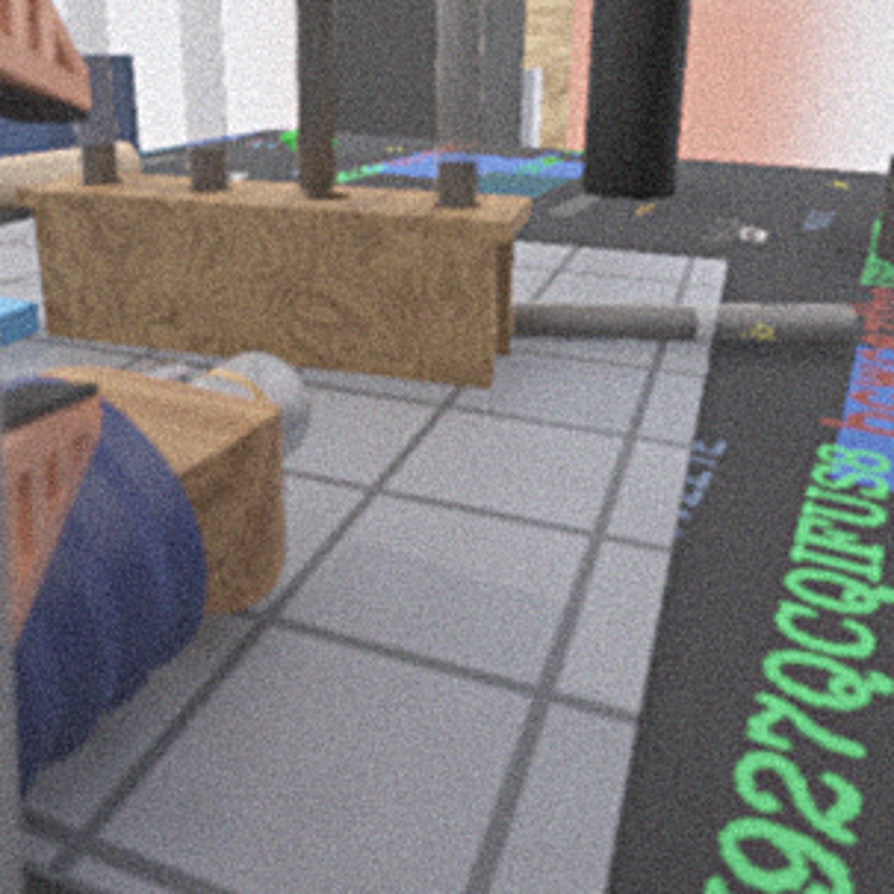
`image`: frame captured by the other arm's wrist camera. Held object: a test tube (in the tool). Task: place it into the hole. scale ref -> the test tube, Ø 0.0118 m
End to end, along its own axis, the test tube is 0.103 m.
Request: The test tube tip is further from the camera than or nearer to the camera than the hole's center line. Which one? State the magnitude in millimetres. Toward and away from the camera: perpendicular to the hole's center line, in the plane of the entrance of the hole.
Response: Can't tell exactly from this view: somewhere between 10.0 mm nearer and 9.0 mm further. I'd look again from closer, or from another side.
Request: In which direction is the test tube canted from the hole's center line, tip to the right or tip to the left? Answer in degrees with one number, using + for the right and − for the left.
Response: -1
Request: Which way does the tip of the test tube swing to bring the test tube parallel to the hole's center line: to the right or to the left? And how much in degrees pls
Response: 1° right
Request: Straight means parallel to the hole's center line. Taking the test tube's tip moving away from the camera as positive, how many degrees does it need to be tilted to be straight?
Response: -13°
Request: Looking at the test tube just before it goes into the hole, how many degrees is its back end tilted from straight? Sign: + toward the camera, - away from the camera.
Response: +13°
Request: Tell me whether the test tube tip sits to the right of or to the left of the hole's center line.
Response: Left
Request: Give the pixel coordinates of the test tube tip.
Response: [316, 189]
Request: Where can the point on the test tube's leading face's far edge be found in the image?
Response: [316, 182]
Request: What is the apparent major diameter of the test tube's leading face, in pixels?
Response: 37
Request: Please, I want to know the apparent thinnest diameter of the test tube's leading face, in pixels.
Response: 15
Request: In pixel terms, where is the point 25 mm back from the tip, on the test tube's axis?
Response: [316, 104]
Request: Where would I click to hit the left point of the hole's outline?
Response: [304, 196]
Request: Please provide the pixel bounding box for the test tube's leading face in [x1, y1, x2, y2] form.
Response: [298, 182, 335, 197]
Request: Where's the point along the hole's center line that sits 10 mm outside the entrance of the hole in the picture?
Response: [327, 160]
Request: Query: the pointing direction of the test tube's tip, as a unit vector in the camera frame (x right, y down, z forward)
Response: [-0.03, 0.87, 0.50]
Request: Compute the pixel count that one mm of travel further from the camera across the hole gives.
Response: 0.7
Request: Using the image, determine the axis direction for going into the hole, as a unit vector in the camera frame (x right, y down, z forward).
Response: [0.00, 0.96, 0.29]
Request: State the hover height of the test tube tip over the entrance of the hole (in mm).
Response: 1.5
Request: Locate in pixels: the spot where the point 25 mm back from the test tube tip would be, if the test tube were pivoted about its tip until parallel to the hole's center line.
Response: [315, 99]
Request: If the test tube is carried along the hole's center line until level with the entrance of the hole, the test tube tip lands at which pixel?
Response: [317, 194]
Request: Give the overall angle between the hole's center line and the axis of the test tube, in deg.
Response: 13
